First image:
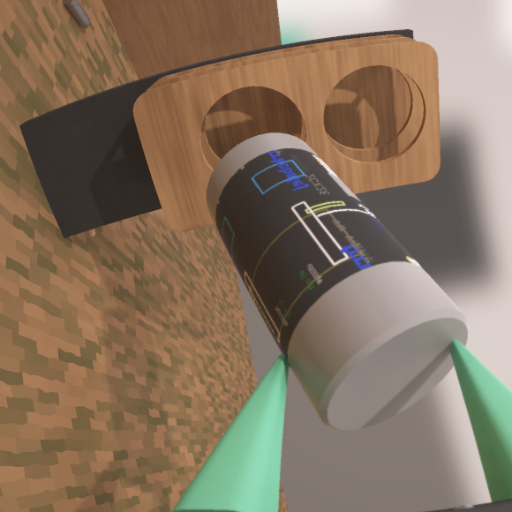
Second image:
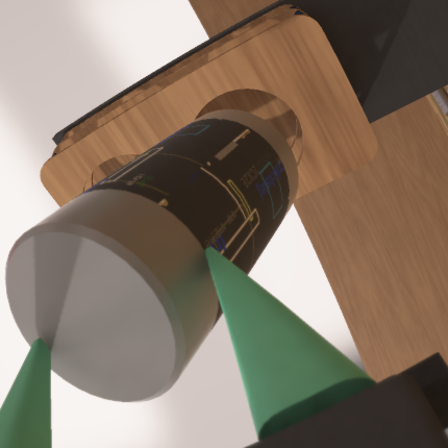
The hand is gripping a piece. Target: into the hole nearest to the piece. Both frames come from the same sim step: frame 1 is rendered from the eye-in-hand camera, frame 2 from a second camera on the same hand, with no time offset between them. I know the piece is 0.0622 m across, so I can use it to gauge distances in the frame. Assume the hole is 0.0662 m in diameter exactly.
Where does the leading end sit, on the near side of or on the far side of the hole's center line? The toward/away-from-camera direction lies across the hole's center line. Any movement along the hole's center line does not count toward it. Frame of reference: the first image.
far side

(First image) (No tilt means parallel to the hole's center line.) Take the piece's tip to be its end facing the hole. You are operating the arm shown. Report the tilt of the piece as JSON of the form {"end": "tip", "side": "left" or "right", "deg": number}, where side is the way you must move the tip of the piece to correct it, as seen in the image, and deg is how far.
{"end": "tip", "side": "right", "deg": 19}

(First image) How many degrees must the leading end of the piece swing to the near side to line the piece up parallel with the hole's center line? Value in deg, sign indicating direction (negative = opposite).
-10

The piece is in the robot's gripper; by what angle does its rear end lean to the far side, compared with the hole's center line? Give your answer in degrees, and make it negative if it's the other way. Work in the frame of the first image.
10
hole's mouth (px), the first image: (252, 138)
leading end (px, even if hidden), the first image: (263, 186)
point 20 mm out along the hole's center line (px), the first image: (252, 148)
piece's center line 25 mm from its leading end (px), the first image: (281, 211)
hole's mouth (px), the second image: (246, 144)
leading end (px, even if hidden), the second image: (235, 172)
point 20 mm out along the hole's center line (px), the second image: (248, 157)
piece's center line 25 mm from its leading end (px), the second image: (216, 190)
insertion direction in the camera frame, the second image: [0.09, -0.53, 0.84]
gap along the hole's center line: 55 mm
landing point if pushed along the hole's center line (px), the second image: (232, 133)
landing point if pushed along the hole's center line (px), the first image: (261, 152)

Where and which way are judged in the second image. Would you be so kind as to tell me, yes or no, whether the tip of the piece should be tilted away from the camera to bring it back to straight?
No
